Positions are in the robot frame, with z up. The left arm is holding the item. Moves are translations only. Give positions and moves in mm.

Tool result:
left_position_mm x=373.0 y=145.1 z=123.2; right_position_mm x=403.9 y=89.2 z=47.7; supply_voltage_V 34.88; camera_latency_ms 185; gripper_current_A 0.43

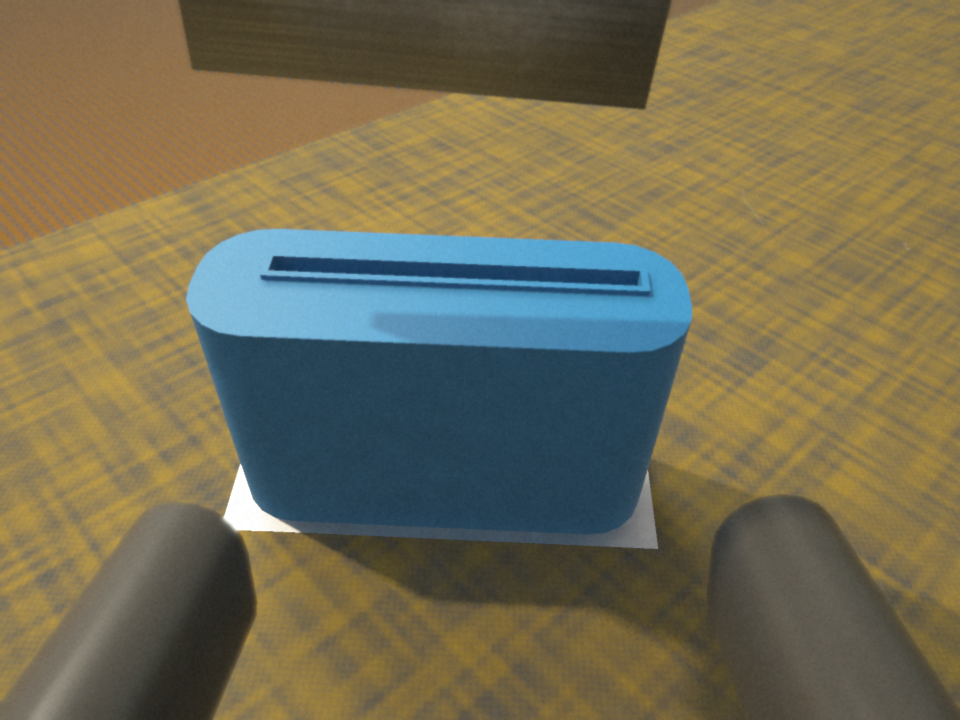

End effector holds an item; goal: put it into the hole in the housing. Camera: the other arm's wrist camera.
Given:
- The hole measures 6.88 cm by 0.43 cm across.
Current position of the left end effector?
x=373.0 y=145.1 z=123.2
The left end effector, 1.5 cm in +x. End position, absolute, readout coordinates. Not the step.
x=388.0 y=145.1 z=123.2
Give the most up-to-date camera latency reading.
185 ms
